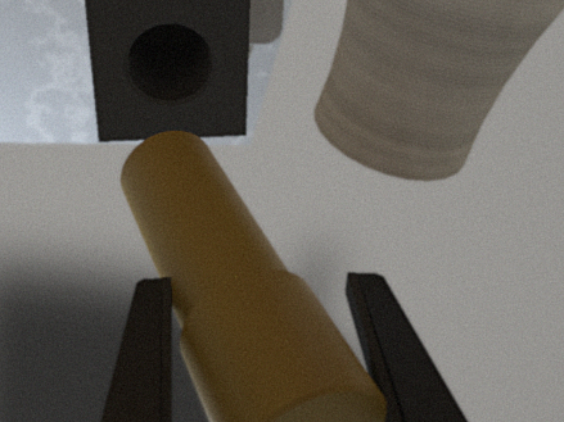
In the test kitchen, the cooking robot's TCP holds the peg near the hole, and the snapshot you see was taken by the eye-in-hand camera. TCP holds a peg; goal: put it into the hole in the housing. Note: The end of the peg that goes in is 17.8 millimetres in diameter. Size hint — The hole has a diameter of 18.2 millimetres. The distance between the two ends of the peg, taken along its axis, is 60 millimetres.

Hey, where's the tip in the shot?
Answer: x=167, y=172
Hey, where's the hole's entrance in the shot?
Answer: x=170, y=65
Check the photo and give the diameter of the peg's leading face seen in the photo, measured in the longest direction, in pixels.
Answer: 97
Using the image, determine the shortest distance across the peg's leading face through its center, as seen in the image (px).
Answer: 76
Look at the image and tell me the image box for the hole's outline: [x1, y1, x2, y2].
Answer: [127, 25, 212, 102]
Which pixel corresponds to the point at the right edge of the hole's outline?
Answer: x=212, y=62
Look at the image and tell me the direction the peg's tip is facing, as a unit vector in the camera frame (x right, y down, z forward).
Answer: [-0.31, -0.52, 0.80]
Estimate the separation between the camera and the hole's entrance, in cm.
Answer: 15.7 cm
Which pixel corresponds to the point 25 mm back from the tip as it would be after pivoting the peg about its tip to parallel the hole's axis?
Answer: x=172, y=264
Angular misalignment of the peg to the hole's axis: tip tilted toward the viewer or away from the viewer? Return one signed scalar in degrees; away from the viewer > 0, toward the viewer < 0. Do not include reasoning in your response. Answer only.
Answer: -1.0
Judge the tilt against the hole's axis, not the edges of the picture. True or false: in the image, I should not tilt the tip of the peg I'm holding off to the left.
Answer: True
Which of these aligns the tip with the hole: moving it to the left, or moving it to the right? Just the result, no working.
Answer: Right
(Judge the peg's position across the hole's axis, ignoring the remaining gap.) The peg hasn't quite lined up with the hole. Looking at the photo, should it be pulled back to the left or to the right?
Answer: It should be pulled back to the right.
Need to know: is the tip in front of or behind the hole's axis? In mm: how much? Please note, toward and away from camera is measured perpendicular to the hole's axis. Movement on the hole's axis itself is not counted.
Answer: 7.0 mm behind
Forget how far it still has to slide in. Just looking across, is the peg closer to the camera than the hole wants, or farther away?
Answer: farther away
